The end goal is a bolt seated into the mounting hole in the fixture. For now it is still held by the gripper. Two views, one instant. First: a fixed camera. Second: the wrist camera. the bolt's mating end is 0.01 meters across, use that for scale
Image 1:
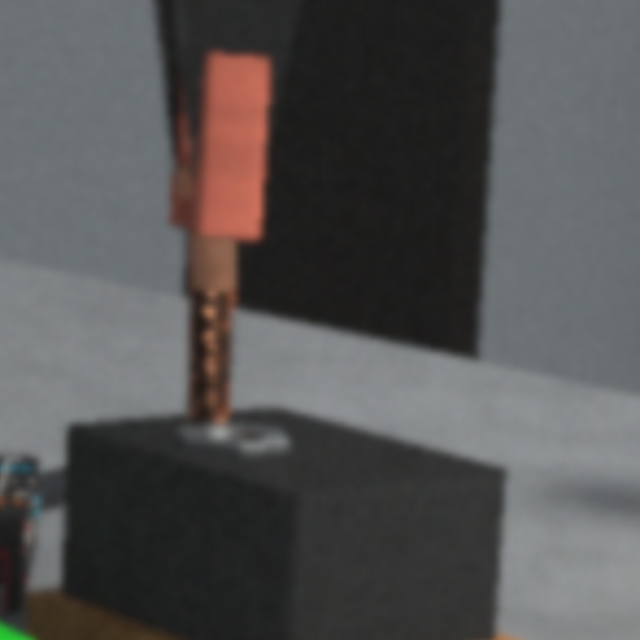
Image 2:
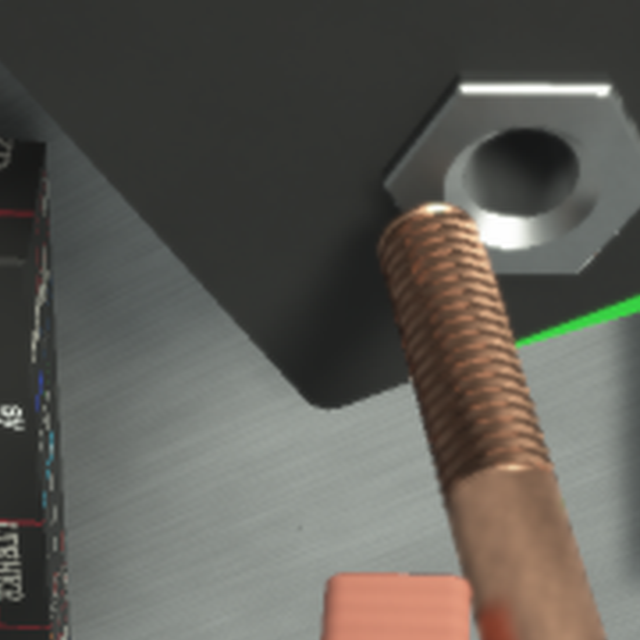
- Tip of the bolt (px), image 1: (208, 417)
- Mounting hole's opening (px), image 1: (233, 434)
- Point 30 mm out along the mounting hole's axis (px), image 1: (240, 295)
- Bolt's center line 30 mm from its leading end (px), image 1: (211, 285)
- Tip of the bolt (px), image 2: (427, 239)
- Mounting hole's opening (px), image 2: (522, 188)
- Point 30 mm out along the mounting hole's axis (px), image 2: (550, 438)
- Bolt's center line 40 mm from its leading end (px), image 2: (530, 598)
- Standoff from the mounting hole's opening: 2.0 mm
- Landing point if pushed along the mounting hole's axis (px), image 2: (426, 224)
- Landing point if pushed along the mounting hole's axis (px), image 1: (207, 426)
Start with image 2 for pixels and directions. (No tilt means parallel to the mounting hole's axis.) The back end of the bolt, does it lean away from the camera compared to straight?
Yes
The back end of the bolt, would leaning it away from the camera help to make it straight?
No
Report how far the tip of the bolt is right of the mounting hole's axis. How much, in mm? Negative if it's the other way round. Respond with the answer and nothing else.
-9.2
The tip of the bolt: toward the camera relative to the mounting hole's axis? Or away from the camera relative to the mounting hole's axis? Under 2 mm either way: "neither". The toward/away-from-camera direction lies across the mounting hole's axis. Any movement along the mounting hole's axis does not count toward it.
Away
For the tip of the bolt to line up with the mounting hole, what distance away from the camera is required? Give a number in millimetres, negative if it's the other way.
-3.3
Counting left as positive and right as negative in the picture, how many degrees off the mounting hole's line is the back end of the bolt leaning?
-9°
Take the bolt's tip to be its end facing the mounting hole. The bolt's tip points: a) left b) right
a
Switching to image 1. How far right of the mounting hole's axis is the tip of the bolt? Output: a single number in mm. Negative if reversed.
-5.6
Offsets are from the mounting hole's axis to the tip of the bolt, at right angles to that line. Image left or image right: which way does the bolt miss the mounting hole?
Image left
